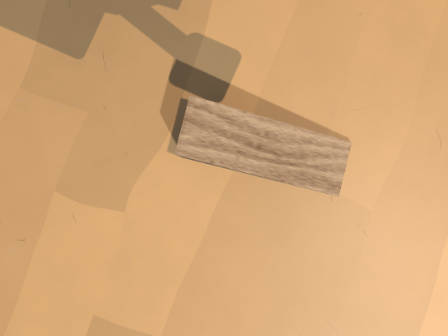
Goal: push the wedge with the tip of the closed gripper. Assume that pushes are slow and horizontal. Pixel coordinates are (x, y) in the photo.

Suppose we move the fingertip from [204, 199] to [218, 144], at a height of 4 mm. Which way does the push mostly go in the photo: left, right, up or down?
up

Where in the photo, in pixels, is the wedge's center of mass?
[245, 143]

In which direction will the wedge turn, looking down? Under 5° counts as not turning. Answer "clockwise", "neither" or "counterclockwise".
clockwise
